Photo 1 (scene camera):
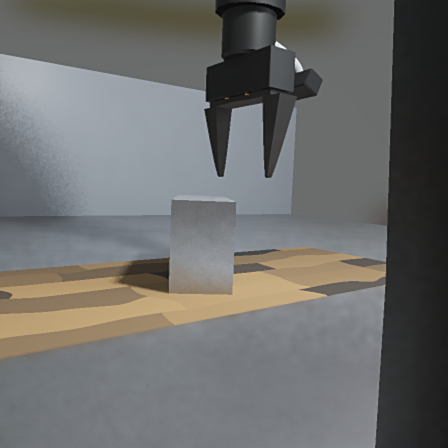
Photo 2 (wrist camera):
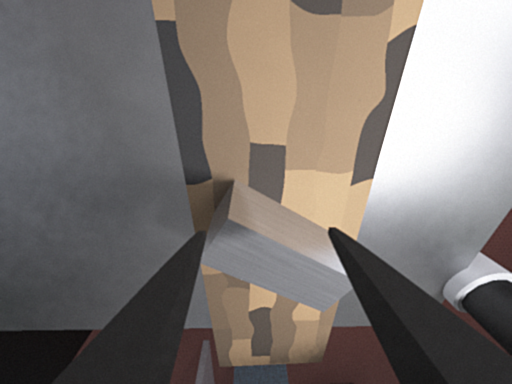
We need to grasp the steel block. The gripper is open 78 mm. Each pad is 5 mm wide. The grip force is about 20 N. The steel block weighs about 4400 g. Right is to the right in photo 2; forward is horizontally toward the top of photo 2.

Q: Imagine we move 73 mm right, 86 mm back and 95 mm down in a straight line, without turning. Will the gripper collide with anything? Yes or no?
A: Yes
